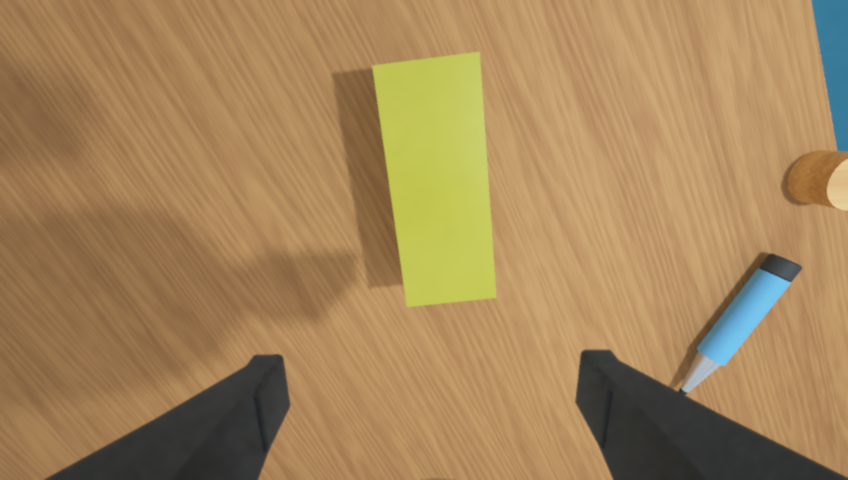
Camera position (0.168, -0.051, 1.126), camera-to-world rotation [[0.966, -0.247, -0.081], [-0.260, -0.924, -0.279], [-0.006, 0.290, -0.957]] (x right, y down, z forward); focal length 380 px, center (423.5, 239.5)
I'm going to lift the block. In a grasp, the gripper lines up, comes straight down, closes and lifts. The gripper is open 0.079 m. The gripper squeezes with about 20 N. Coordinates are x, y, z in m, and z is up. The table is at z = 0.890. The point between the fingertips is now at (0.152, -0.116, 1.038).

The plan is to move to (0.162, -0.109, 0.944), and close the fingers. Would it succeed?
No.
